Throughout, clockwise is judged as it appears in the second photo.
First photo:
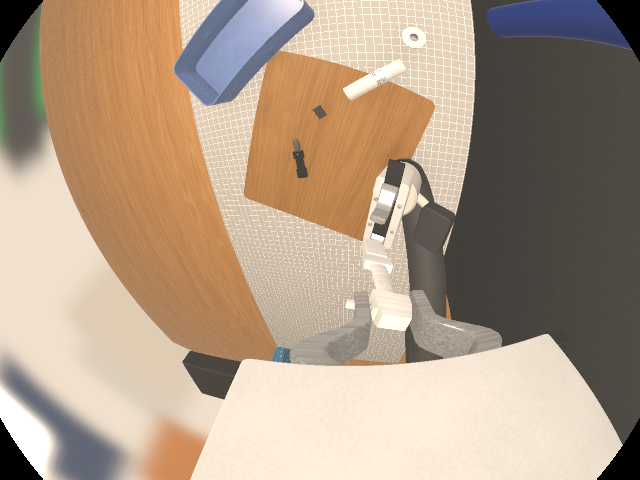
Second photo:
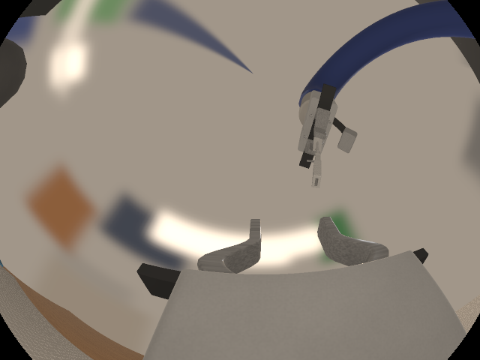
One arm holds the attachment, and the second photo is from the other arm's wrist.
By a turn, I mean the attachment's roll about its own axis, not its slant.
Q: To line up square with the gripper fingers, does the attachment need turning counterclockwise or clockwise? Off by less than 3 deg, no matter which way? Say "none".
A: clockwise
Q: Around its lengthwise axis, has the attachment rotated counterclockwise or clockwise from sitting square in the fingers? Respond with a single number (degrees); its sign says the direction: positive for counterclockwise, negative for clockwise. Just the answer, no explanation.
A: 14
